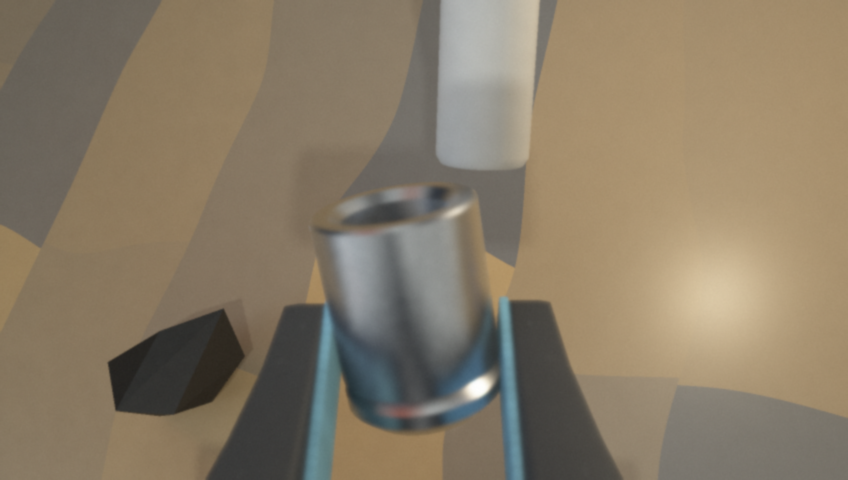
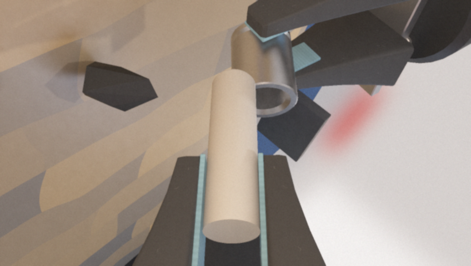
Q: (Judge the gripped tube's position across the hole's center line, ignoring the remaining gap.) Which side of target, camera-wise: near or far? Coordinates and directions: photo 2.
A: Near.
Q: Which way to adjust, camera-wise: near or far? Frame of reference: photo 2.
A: Far.
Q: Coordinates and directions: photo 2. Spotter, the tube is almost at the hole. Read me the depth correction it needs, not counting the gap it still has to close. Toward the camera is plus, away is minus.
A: -12 mm
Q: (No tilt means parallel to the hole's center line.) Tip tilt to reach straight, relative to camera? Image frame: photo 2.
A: 11° toward the camera.
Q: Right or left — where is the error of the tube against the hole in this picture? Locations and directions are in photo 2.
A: Left
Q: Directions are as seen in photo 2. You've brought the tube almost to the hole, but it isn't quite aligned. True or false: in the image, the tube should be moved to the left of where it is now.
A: False
